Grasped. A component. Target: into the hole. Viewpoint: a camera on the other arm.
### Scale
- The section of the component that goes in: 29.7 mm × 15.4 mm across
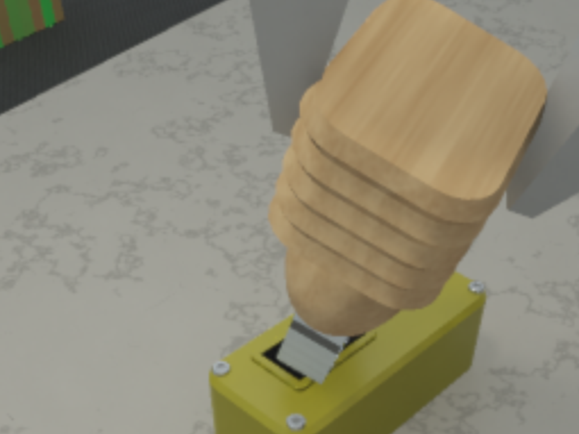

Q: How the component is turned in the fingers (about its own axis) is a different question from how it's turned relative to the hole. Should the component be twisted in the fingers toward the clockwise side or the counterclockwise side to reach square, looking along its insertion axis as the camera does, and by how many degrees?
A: the counterclockwise side, 18 degrees
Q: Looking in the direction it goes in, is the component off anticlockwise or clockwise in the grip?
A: clockwise
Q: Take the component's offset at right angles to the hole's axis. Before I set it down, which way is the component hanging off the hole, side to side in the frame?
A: Right
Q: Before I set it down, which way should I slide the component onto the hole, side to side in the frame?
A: Left
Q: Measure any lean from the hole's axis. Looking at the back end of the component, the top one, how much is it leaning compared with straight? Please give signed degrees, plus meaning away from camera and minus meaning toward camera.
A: -15°
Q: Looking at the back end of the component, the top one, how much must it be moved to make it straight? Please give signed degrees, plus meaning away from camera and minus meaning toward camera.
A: +15°
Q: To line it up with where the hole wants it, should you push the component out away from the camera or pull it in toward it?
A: Push out
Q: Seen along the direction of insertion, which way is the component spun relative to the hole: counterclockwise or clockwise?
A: It's spun counterclockwise.
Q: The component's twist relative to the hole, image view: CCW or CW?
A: CCW
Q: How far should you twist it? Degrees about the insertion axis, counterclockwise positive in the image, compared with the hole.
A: -19
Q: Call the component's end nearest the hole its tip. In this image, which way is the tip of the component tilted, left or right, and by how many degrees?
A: Left, 14 degrees
